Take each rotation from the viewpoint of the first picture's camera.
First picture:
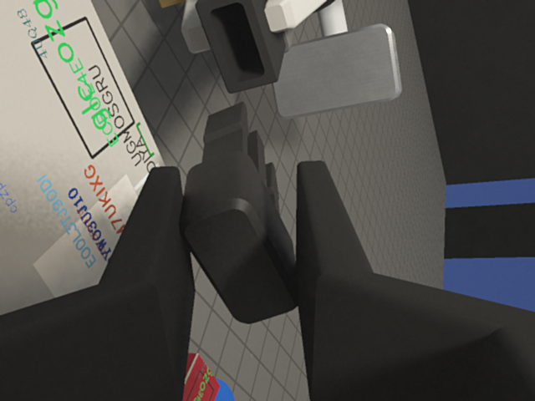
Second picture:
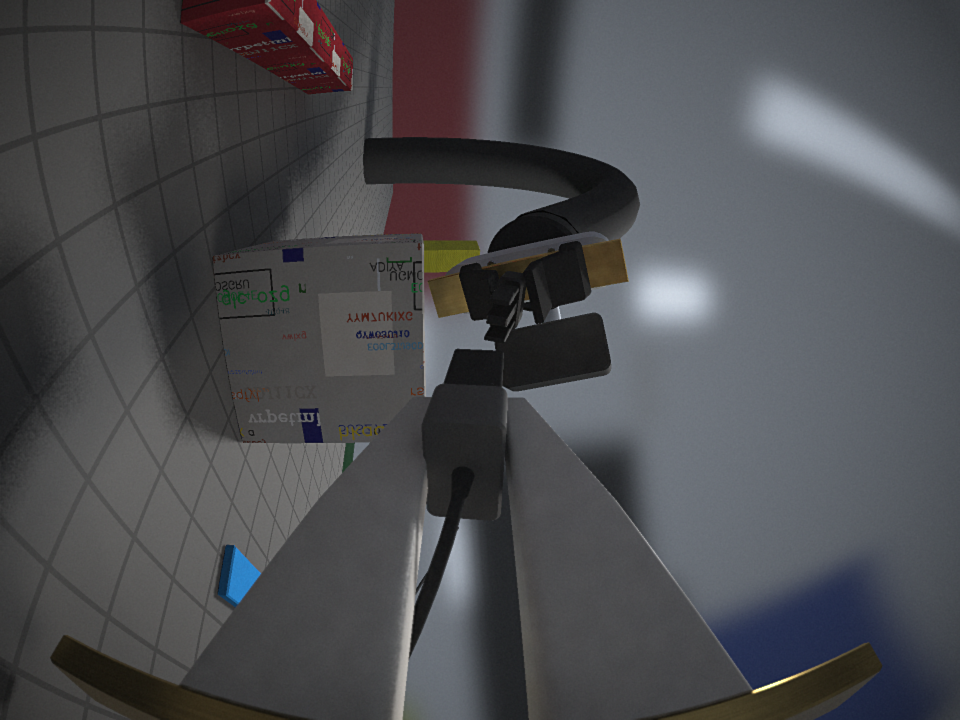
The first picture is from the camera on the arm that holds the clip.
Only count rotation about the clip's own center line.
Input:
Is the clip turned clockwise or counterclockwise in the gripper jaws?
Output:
Counterclockwise
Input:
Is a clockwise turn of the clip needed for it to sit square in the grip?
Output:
Yes
